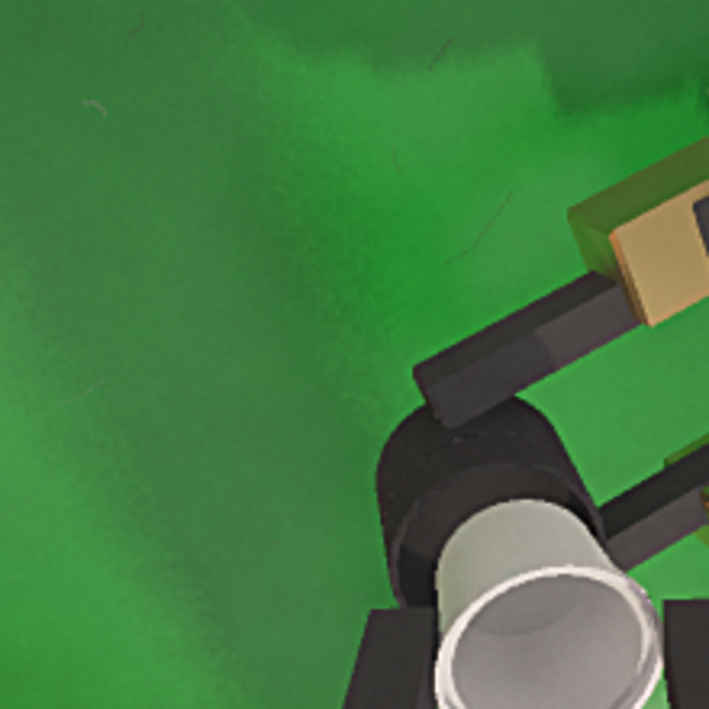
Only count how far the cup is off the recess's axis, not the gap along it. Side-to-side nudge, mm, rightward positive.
-2.1 mm
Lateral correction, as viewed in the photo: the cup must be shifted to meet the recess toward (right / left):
Left
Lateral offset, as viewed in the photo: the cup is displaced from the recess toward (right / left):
Right
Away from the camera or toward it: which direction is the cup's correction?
Away from the camera.
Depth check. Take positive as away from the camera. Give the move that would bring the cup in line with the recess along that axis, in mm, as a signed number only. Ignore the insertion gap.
+3.9
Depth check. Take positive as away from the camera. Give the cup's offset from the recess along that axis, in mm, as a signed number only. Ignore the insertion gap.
-3.9
